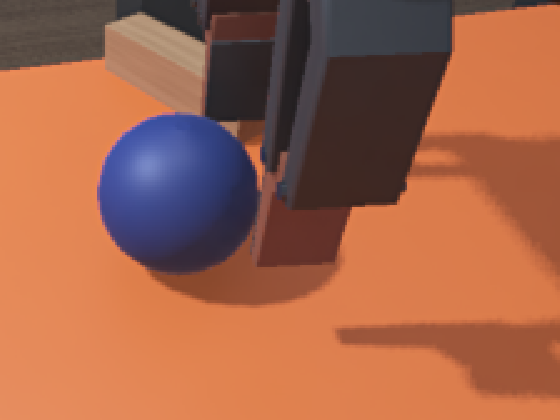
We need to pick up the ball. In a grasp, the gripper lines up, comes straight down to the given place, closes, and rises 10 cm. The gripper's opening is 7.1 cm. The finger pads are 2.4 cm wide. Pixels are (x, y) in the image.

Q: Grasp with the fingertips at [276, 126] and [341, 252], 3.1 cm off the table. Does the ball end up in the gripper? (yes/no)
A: no
